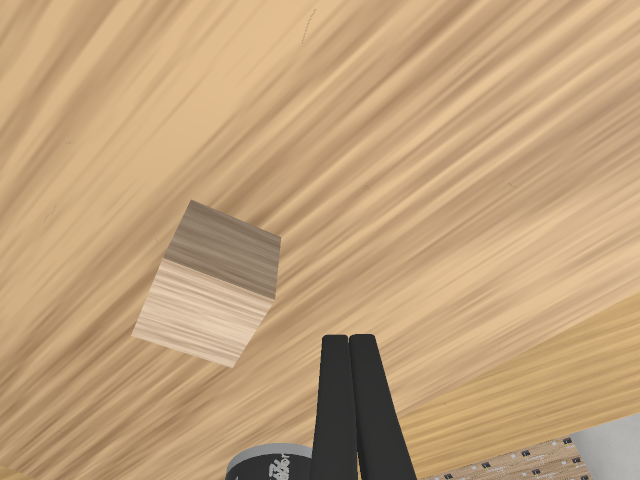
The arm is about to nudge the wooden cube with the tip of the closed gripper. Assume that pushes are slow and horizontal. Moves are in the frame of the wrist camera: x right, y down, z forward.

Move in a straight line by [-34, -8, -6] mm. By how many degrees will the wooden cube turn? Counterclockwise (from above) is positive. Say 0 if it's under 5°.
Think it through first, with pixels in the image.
The push goes from [348, 350] to [229, 328].
In the image, it goes mostly left.
The center of mass is at [211, 283]. Projected to the push's height, it's at [204, 305].
The push's line passes below the center of mass.
Pushing left, below the center of mass, turns it clockwise.
Answer: -15
